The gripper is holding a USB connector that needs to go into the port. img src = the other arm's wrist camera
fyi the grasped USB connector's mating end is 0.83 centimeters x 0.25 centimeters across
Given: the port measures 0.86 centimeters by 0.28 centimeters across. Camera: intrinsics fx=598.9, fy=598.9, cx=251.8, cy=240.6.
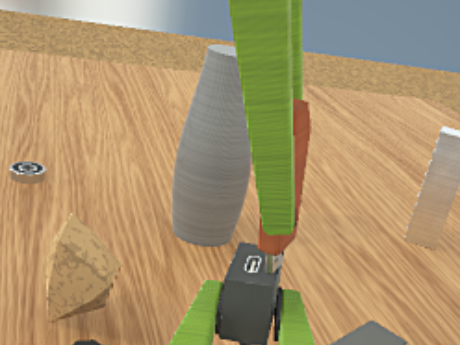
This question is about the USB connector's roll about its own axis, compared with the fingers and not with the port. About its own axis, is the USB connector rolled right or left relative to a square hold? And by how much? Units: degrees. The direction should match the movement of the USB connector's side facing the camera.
Left, 17°
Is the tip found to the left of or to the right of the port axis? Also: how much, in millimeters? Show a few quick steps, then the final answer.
Tip at (273, 266), port at (252, 264)
Gap along the axis ≈ 0.9 mm
Pushed straight in, it lands at (273, 269)
Its miss has a component of 21.2 px right
Scale that way ≈ 3.89 px/mm
Offset = 21.2 / 3.89 = 5.4 mm
Final answer: Right, 5.4 mm
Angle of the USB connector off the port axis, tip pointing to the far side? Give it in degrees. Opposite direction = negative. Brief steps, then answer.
Tip at (273, 266)
30 mm back along its center line: (287, 157)
If it were straight, that would be at (288, 154)
The difference has a component of 3.1 px to the near side
At about 1.35 px/mm, that's 3.1 / 1.35 = 2.3 mm
Its back end leans asin(2.3 / 30) = 4° that way, so its tip points to the far side
Final answer: 4
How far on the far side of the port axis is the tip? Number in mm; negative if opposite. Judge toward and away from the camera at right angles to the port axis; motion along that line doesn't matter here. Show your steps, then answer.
Tip at (273, 266), port at (252, 264)
Gap along the axis ≈ 0.9 mm
Pushed straight in, it lands at (273, 269)
Its miss has a component of 2.9 px to the near side
Scale that way ≈ 1.87 px/mm
Offset = 2.9 / 1.87 = 1.6 mm
Final answer: -1.6
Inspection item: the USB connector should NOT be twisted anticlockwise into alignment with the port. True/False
False
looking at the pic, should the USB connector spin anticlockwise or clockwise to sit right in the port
anticlockwise
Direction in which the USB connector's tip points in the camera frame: [-0.08, 0.85, 0.51]
